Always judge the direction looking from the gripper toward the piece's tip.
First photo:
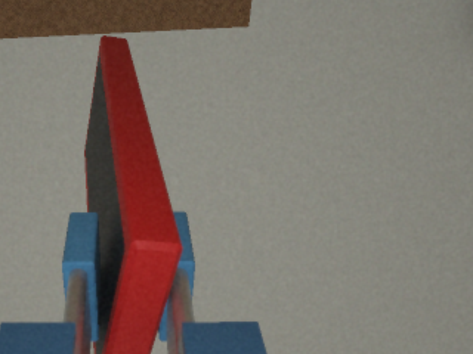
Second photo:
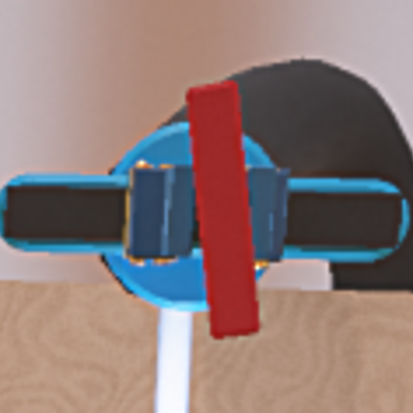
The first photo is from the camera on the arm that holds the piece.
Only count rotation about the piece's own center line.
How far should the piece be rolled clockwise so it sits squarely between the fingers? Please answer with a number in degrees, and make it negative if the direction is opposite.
-10

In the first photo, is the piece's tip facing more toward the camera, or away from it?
Away

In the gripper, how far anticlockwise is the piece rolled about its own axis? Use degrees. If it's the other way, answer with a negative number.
-10
